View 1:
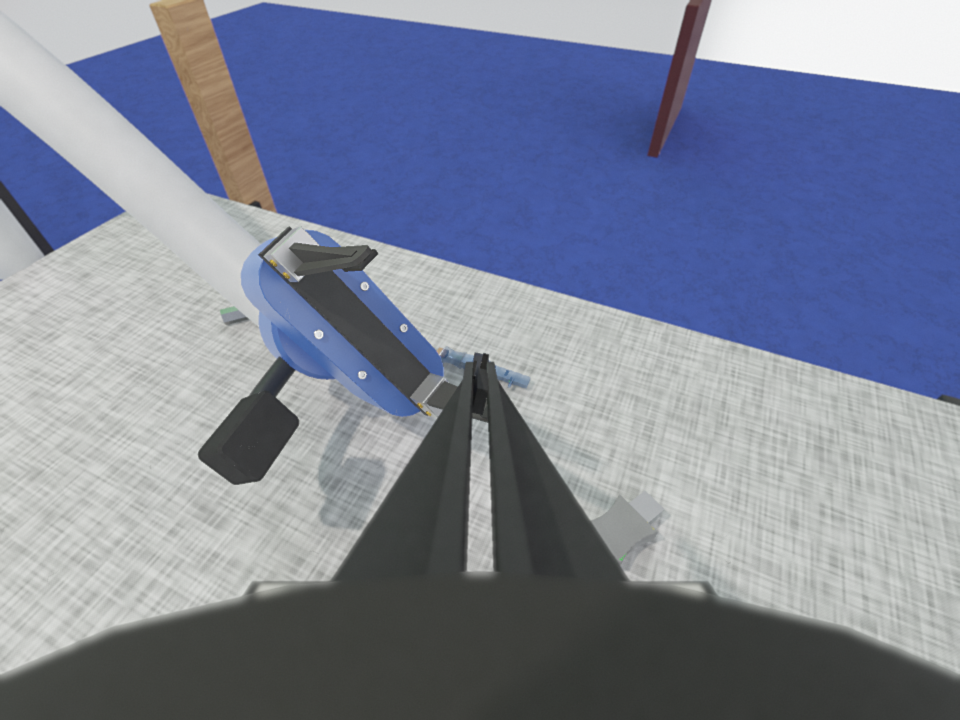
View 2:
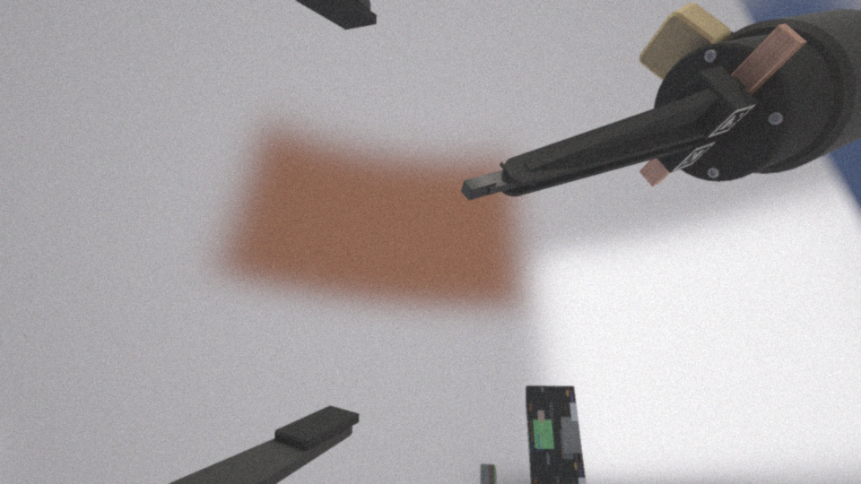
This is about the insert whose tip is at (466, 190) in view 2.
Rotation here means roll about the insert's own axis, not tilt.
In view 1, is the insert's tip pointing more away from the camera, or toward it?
Away
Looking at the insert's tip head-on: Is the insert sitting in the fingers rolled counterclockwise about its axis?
Yes
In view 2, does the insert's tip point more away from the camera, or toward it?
Toward
